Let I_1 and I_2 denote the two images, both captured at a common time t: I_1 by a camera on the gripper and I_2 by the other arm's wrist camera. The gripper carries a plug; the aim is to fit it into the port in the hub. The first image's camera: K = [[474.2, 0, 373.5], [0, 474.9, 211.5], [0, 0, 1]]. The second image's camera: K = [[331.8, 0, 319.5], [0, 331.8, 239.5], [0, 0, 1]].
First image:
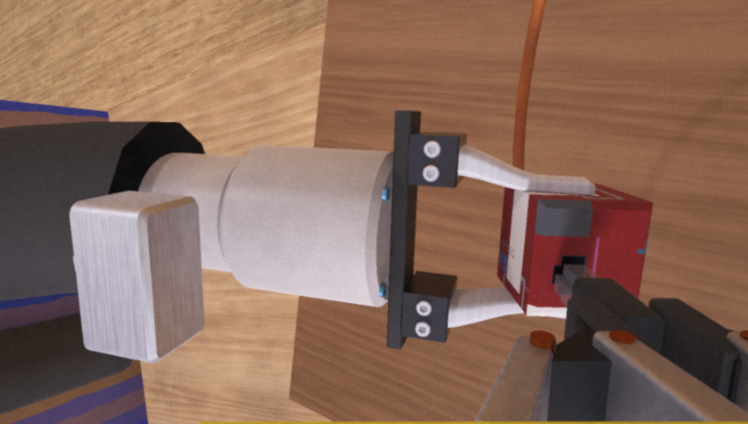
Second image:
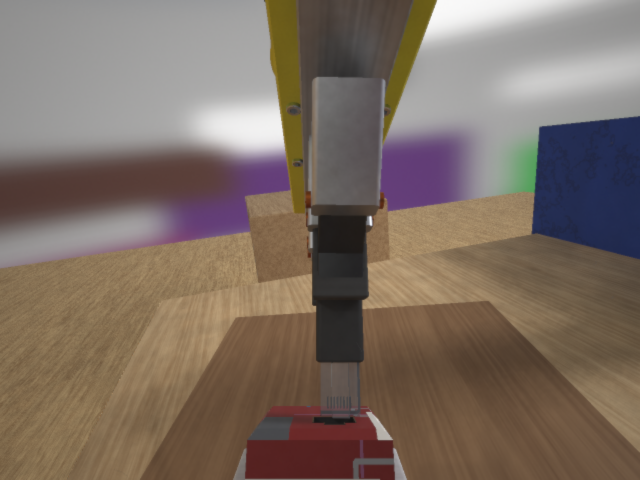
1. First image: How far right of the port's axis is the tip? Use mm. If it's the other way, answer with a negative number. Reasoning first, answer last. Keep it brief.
Tip at [572, 282], port at [572, 275]
Gap along the axis ≈ 1.8 mm
Pushed straight in, it lands at [570, 280]
Its miss has a component of 1.2 px left
Scale that way ≈ 3.22 px/mm
Offset = 1.2 / 3.22 = 0.4 mm
=> -0.4
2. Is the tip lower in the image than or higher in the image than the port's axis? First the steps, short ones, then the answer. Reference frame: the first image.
Tip at [572, 282], port at [572, 275]
Gap along the axis ≈ 1.8 mm
Pushed straight in, it lands at [570, 280]
Its miss has a component of 5.5 px down in the image
Scale that way ≈ 3.07 px/mm
Offset = 5.5 / 3.07 = 1.8 mm
=> lower
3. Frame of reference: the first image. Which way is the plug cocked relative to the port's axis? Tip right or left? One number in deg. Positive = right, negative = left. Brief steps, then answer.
Tip at [572, 282]
10 mm back along its center line: [584, 294]
If it were straight, that would be at [587, 295]
The difference has a component of 2.1 px left
At about 3.48 px/mm, that's 2.1 / 3.48 = 0.6 mm
Its tail end leans asin(0.6 / 10) = 3° that way, so its tip points right
=> +3
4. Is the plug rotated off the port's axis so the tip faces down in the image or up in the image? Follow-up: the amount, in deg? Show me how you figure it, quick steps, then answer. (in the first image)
Tip at [572, 282]
10 mm back along its center line: [584, 294]
If it were straight, that would be at [587, 295]
The difference has a component of 0.1 px up in the image
At about 3.3 px/mm, that's 0.1 / 3.3 = 0.0 mm
Its tail end leans asin(0.0 / 10) = 0° that way
=> 0 degrees
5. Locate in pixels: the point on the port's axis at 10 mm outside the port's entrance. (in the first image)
[586, 286]
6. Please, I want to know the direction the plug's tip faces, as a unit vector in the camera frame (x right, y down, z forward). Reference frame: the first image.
[0.06, -0.21, 0.98]
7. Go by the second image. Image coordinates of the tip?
[339, 413]
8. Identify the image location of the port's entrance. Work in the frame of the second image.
[333, 419]
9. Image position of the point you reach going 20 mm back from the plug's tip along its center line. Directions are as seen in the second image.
[338, 343]
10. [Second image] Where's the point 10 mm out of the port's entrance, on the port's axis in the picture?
[333, 383]
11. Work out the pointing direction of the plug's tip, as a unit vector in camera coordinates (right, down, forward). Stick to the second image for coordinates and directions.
[0.00, 0.97, -0.23]
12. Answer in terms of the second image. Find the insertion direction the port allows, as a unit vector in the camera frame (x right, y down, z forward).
[0.00, 0.96, -0.29]
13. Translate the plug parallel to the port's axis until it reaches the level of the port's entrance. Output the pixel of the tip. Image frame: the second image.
[340, 419]
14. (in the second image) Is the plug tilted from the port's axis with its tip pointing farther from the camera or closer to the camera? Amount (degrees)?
3 degrees farther
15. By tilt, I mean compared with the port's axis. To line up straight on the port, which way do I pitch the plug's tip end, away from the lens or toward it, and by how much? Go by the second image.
Toward the lens, 3°
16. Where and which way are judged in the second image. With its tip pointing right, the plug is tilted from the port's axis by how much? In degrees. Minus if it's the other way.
0
